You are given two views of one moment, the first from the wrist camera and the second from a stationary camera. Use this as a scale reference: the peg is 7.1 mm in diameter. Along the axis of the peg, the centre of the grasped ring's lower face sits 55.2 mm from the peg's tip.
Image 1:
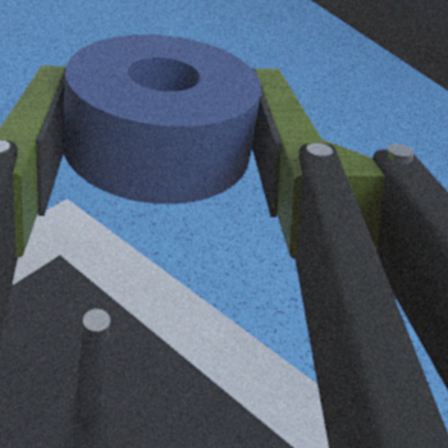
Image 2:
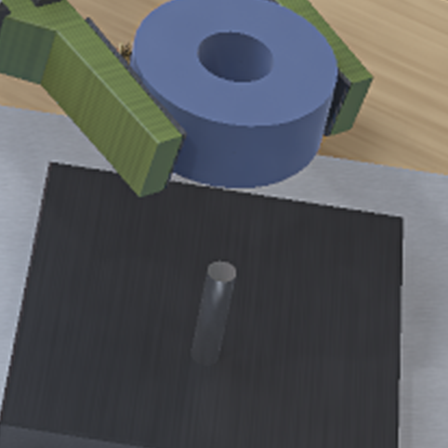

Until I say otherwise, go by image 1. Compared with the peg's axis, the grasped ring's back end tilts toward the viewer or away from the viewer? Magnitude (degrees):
0 deg

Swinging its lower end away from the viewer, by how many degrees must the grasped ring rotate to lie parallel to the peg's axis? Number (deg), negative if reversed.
0

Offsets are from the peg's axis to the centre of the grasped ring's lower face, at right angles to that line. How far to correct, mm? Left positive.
9.8 mm

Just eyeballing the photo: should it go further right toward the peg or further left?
It should go further left.

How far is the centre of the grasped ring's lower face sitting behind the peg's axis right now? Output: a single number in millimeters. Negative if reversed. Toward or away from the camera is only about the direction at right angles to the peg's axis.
0.5

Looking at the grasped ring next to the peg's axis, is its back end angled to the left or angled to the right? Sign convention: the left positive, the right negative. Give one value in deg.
1

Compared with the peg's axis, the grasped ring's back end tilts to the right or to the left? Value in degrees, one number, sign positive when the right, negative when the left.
-1
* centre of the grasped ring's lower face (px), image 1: (156, 143)
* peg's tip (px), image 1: (96, 319)
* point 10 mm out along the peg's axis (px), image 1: (99, 289)
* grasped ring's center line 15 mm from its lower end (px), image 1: (162, 88)
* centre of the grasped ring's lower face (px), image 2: (222, 119)
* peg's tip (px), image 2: (221, 271)
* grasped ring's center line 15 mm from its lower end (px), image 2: (232, 70)
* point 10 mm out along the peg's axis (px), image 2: (227, 243)
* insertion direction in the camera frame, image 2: [-0.09, 0.73, 0.68]
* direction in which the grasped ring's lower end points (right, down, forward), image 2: [-0.11, 0.74, 0.67]
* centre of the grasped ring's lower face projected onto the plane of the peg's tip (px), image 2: (190, 286)
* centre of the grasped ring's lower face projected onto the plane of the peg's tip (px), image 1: (133, 321)
